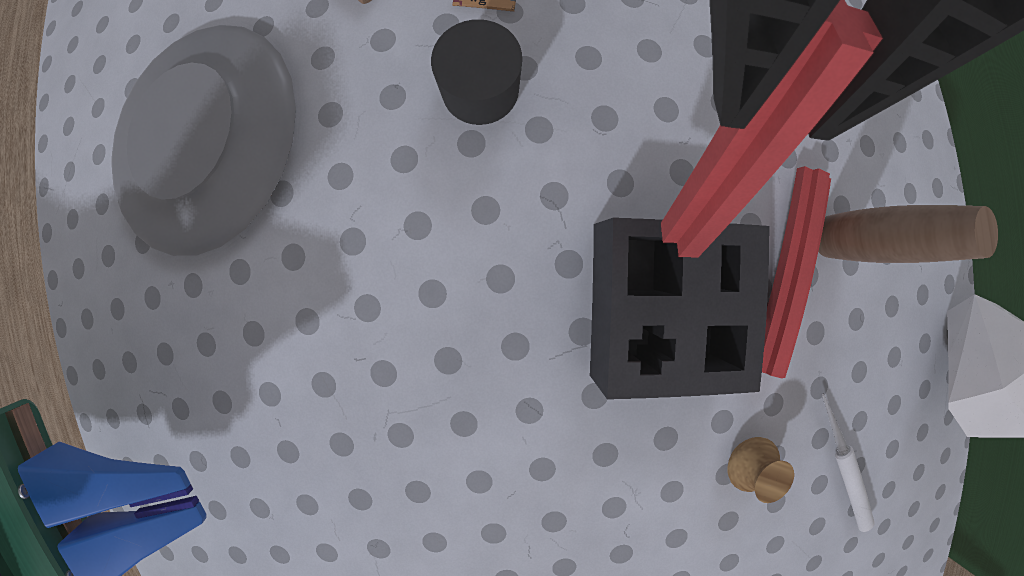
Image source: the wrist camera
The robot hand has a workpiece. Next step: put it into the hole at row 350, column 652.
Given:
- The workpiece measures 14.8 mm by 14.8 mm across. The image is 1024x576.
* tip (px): [685, 233]
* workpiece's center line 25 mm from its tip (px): [716, 193]
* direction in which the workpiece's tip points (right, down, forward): [0.02, 0.29, 0.96]
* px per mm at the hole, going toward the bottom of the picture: 3.1
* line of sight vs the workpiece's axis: 31°
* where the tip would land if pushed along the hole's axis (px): [671, 235]
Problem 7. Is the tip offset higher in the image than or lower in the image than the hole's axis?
higher
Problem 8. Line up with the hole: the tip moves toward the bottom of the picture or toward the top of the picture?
down
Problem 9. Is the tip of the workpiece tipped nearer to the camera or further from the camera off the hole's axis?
further
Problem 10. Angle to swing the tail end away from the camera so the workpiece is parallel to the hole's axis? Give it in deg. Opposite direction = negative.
7
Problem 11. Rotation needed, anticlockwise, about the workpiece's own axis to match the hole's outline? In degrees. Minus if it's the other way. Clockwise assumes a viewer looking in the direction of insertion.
0
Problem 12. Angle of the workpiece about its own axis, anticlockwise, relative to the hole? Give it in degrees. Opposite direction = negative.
0
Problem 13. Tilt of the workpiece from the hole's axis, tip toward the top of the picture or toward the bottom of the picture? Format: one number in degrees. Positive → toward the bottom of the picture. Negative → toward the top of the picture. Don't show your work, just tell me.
20
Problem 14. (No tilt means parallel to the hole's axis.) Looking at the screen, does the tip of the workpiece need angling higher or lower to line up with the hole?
Higher
